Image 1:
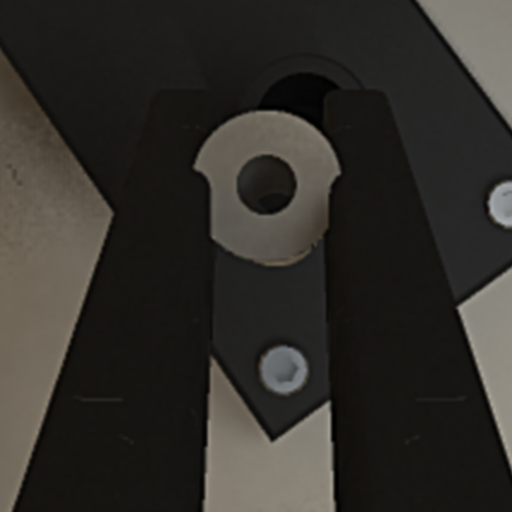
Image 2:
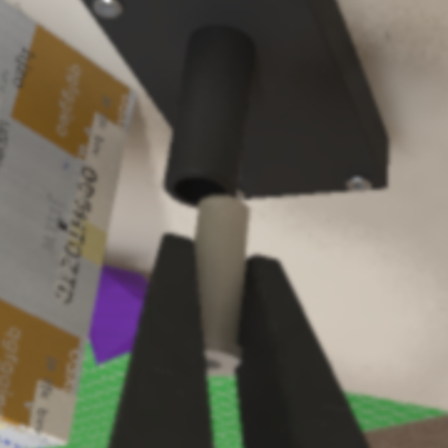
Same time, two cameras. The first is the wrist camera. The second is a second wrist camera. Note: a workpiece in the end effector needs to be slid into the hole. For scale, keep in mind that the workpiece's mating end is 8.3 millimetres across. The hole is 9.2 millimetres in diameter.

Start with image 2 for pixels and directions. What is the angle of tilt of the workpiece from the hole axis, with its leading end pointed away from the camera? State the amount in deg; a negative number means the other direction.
0
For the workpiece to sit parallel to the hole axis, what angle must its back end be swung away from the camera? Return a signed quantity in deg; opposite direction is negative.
0
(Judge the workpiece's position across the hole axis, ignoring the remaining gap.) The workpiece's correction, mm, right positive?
-4 mm
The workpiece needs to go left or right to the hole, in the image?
Left
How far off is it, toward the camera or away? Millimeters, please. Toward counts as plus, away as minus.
+9 mm
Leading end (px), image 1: [276, 218]
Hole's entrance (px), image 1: [305, 120]
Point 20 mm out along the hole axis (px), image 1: [307, 85]
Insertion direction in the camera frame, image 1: [0.00, 0.22, 0.97]
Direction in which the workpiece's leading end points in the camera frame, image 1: [0.02, 0.22, 0.97]
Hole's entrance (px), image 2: [199, 191]
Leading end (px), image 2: [224, 209]
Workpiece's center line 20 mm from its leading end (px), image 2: [211, 326]
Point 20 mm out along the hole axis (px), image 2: [183, 297]
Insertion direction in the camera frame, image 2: [0.15, -0.91, 0.40]
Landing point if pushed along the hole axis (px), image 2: [230, 166]
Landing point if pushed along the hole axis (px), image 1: [276, 227]
